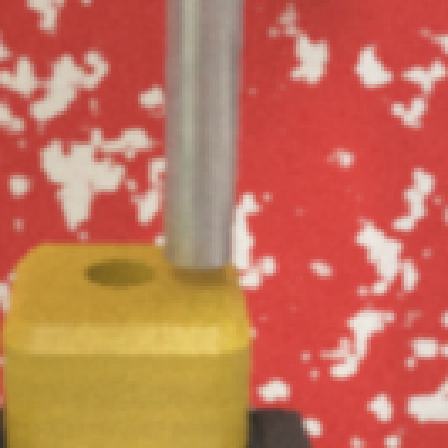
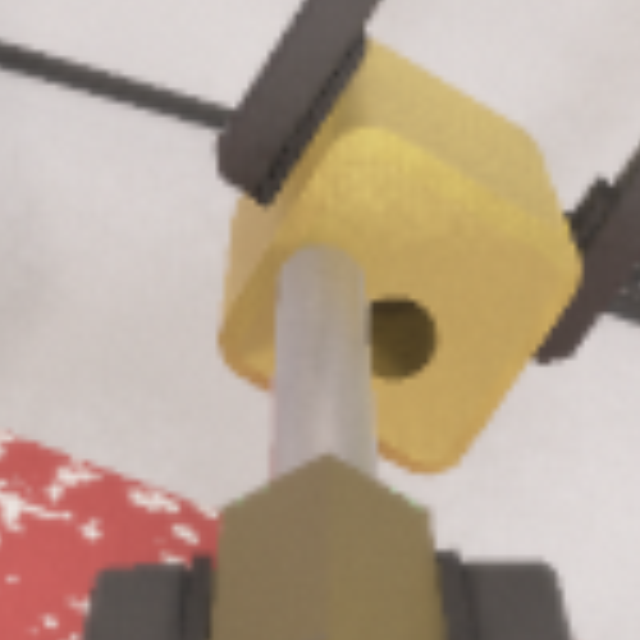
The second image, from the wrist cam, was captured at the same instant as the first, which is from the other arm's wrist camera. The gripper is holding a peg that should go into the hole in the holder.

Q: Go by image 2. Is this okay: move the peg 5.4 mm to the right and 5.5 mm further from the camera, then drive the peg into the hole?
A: Yes. It's already straight, so go ahead.
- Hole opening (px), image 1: [119, 273]
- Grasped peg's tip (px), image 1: [198, 255]
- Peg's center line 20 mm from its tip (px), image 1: [203, 49]
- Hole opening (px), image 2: [393, 338]
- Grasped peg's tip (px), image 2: [321, 286]
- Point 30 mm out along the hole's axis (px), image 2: [408, 483]
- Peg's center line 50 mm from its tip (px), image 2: [324, 550]
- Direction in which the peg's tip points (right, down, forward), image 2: [-0.03, -0.32, 0.95]
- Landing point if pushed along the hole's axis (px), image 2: [321, 277]
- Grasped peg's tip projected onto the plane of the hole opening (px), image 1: [197, 279]
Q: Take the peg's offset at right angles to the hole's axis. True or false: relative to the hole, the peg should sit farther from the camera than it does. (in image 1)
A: True
